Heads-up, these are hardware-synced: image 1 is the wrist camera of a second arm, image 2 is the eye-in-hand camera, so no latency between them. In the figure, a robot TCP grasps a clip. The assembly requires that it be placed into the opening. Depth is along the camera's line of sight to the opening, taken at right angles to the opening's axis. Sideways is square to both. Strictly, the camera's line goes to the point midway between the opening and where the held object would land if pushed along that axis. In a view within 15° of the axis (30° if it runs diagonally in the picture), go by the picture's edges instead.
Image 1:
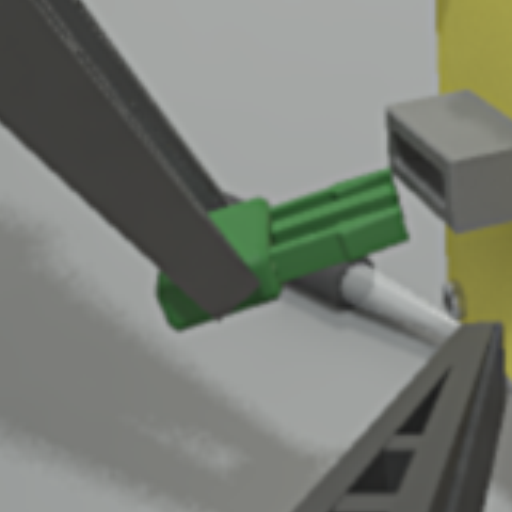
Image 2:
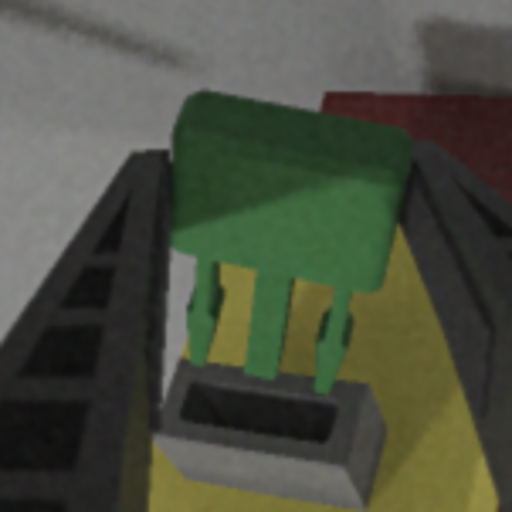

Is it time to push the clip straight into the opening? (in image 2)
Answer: No. Tilt the clip's back end 21° to the left, pivoting on its tip. Roll it 4° clockwise, as seen from its back end. Move the clip 3 mm to the left and 3 mm nearer to the camera. Then guide it straight in.
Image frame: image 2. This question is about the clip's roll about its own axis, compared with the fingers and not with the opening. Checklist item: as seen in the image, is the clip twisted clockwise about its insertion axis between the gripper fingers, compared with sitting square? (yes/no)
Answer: Yes
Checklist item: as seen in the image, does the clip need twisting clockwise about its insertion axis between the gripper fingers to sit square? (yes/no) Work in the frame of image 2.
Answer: No
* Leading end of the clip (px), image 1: (399, 202)
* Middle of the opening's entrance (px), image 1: (417, 167)
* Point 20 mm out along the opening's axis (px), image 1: (282, 197)
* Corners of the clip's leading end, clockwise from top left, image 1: (389, 166), (399, 195), (410, 241), (400, 209)
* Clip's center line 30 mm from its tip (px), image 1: (202, 268)
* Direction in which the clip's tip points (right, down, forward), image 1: [0.95, -0.31, 0.04]
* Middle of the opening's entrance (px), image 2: (257, 410)
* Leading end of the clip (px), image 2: (263, 362)
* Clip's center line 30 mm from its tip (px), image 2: (289, 171)
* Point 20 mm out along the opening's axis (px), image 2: (206, 328)
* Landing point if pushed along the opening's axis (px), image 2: (270, 373)
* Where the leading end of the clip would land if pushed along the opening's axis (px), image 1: (418, 198)
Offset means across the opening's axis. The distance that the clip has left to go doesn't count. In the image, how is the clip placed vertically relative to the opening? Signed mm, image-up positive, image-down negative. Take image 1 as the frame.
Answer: -4 mm
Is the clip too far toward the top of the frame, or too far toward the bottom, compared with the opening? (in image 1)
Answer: Too far toward the bottom
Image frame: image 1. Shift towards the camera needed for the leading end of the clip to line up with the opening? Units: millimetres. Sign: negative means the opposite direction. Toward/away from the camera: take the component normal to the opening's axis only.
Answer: 2
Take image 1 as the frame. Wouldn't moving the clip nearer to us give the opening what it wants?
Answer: Yes
